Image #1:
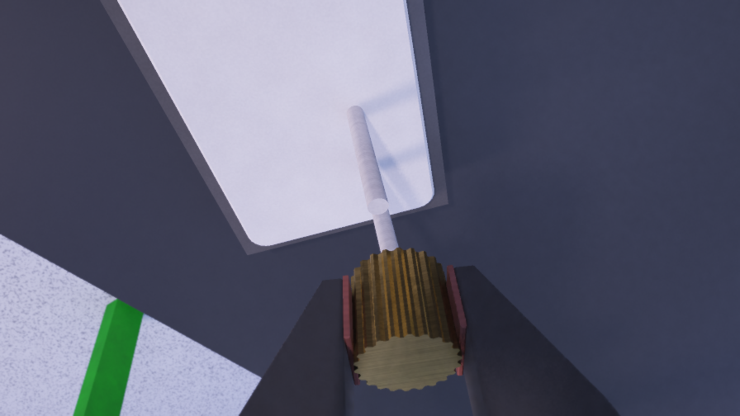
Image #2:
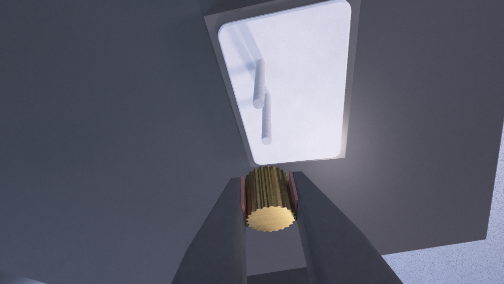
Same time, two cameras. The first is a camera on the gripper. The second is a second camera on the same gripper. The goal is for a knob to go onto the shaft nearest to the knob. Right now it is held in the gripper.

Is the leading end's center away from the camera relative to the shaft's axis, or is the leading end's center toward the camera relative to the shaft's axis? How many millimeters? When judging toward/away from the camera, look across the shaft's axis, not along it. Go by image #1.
1.5 mm toward
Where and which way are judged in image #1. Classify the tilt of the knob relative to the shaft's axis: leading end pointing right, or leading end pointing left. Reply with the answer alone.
Right
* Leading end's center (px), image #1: [397, 279]
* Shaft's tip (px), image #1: [378, 206]
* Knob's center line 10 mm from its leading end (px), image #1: [402, 319]
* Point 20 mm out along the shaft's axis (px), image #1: [393, 266]
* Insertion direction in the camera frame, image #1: [-0.15, -0.66, 0.73]
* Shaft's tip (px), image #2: [266, 141]
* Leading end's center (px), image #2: [266, 180]
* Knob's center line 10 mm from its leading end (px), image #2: [268, 198]
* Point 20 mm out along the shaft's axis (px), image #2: [266, 169]
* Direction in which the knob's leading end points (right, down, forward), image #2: [-0.05, -0.68, 0.74]
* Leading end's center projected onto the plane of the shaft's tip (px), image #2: [266, 143]
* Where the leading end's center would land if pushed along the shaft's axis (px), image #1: [378, 202]
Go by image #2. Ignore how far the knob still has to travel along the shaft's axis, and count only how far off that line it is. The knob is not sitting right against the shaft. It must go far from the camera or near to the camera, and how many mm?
Near to the camera, by 1.5 mm.
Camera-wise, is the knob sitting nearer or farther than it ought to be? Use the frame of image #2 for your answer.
farther
